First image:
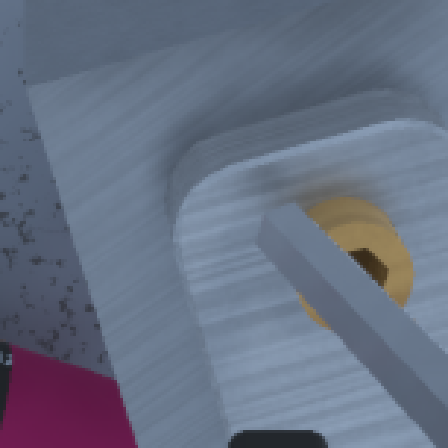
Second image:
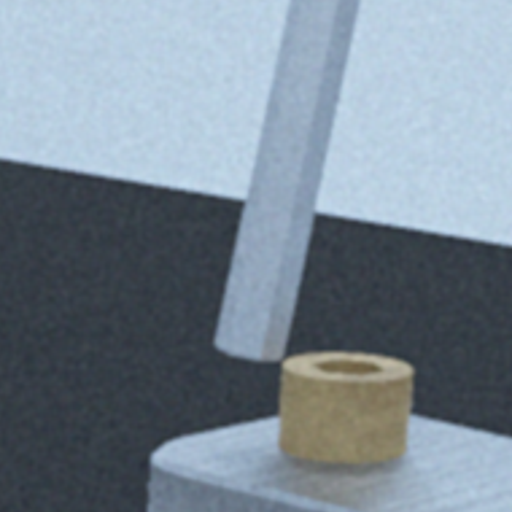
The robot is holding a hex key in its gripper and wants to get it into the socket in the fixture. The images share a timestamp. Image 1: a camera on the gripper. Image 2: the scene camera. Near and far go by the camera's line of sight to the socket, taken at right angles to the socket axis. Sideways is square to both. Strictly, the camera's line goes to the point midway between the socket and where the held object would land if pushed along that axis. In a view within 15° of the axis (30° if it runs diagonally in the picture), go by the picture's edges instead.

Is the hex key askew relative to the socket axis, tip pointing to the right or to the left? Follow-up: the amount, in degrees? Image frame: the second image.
Left, 8 degrees

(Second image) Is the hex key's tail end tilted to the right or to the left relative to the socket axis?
Right

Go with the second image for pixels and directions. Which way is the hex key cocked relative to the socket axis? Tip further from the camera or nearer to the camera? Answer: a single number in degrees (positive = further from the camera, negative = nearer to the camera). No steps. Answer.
-6

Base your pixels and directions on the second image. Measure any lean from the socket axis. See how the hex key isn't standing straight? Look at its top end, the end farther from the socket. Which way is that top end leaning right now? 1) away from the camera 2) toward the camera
1
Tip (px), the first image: x=284, y=231
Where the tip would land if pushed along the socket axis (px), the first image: x=283, y=229
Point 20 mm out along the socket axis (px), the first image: x=394, y=361
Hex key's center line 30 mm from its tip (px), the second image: x=319, y=28
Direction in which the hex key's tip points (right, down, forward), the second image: [-0.21, 0.98, -0.02]
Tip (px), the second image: x=247, y=355
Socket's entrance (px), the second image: x=348, y=367
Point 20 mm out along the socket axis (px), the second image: x=364, y=148

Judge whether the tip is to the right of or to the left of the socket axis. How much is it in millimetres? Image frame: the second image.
Left, 9 mm

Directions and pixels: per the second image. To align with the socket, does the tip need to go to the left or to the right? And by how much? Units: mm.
Right, 9 mm

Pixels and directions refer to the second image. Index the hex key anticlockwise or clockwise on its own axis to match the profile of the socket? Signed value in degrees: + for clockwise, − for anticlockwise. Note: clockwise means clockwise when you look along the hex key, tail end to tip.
1
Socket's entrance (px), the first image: x=355, y=279
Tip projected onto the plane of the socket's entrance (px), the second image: x=247, y=361
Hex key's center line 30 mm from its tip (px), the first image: x=397, y=350
